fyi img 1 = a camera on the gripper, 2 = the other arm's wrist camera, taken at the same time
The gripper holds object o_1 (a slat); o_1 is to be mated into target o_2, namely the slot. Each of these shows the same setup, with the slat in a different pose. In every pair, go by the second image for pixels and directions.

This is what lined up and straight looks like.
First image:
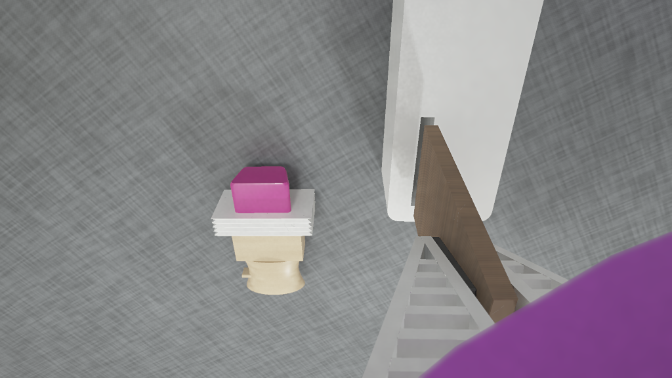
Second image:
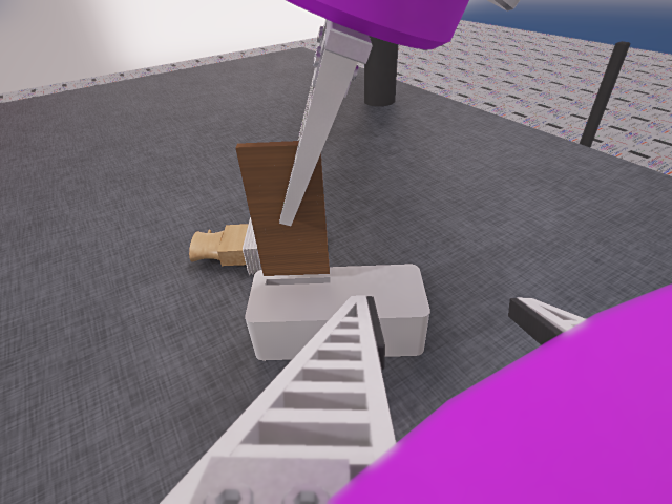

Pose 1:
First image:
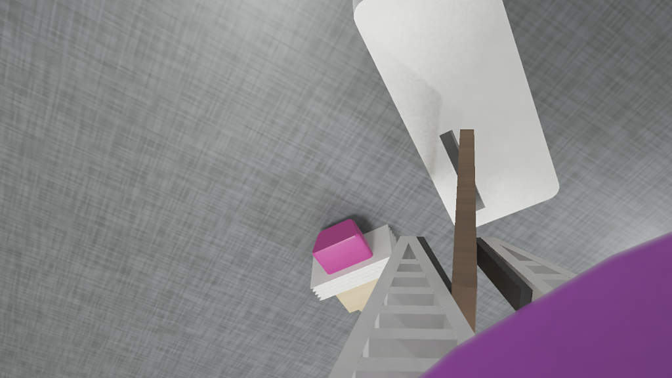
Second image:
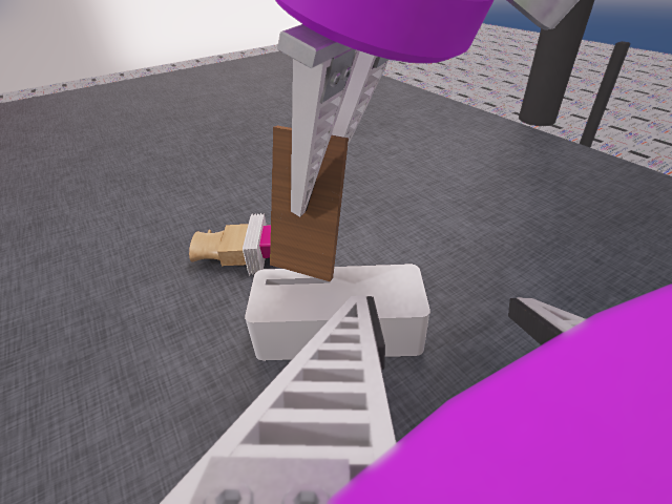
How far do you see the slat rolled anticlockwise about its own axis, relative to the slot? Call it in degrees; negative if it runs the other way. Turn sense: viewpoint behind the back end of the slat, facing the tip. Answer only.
-21
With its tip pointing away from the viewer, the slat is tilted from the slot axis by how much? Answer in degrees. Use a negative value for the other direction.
-10
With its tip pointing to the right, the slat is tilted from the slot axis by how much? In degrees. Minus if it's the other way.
-10
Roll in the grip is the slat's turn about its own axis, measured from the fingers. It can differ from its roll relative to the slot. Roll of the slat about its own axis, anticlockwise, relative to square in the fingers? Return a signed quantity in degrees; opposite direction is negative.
+7

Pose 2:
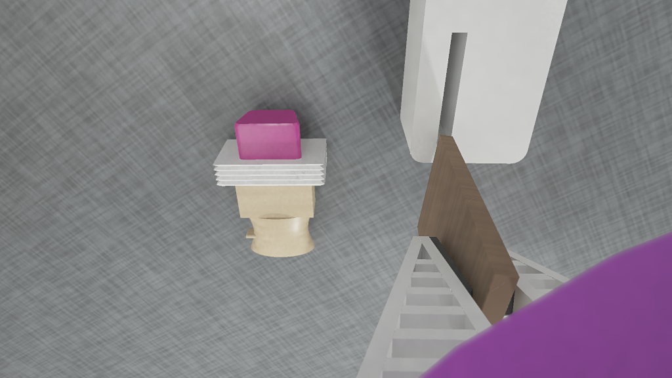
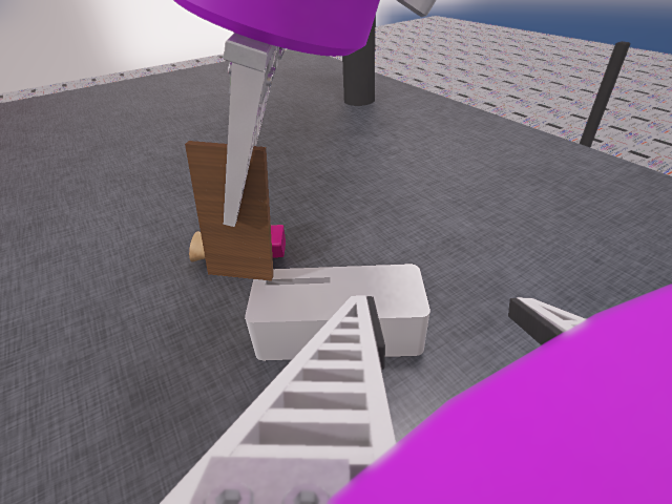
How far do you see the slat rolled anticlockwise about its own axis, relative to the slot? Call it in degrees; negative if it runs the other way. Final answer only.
-6
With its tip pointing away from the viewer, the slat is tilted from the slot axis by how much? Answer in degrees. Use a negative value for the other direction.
-3
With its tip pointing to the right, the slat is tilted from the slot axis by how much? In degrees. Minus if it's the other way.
-6
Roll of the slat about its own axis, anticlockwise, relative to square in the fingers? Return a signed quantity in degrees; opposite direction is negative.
-7

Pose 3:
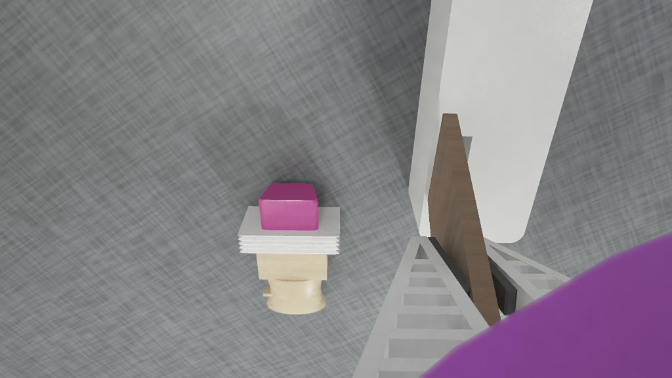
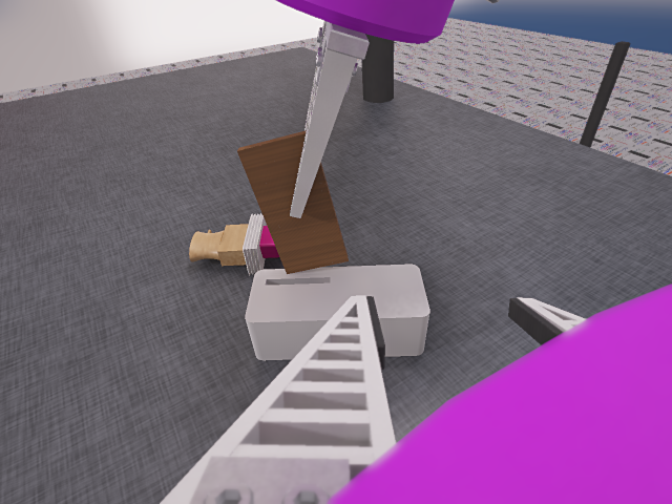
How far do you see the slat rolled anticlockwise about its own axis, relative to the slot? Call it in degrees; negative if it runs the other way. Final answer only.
+1
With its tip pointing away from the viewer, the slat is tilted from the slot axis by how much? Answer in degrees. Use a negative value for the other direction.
-6
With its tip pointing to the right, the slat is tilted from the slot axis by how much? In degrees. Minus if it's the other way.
+11
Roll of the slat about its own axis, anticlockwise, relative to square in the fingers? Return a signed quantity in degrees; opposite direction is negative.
+1

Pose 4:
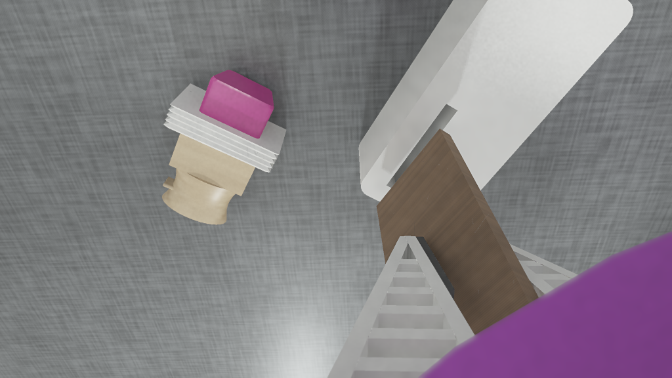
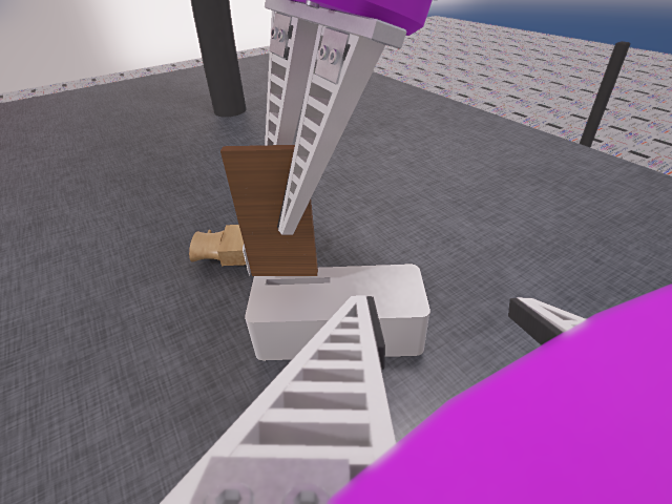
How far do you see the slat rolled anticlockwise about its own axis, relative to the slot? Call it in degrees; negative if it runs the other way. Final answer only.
-3
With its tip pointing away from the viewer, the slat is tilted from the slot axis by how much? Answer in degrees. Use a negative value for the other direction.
+2
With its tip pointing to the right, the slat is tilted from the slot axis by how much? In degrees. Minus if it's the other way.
0
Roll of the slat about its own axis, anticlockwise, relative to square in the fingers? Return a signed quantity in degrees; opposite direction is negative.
-32
